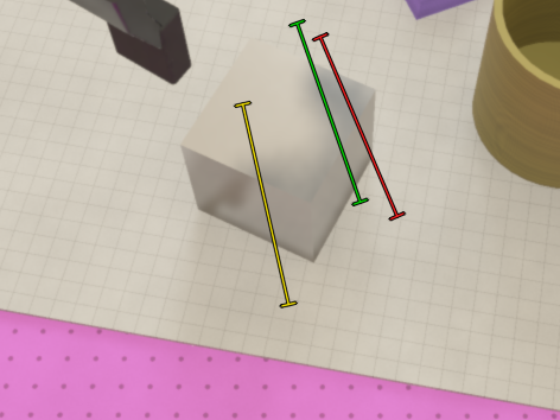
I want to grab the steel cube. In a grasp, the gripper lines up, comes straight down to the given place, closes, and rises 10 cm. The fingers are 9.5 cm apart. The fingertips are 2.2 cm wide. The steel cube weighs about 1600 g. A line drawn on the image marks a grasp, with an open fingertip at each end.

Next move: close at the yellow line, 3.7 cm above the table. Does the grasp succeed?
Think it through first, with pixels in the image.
Open fingertips: (242, 104) and (288, 304)
Way in: a finger hits the steel cube at (266, 68).
Answer: No.
